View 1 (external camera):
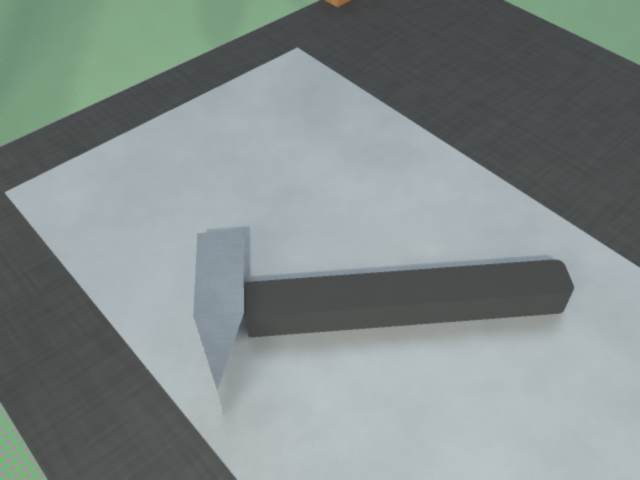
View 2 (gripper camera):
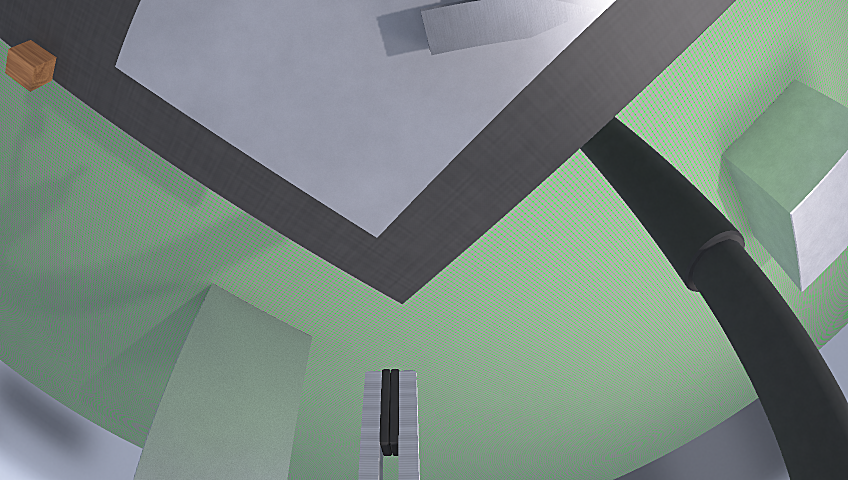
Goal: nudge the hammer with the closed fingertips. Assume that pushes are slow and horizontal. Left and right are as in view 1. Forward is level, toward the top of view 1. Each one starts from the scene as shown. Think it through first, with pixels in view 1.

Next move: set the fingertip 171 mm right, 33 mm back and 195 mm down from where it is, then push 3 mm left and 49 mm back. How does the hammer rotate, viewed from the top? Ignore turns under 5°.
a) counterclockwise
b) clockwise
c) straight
Center of mass: (241, 302)
Path: (378, 259) to (379, 323)
Looking along the push, its line passes 82 mm left of the center of mass.
Pushing on the left turns it clockwise.
Answer: b

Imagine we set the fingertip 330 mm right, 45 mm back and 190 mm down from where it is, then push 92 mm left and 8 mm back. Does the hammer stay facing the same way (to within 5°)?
Center of mass: (241, 302)
Path: (638, 267) to (491, 278)
Looking along the push, its line passes 4 mm right of the center of mass.
That leaves almost no lever to turn it.
Answer: Yes
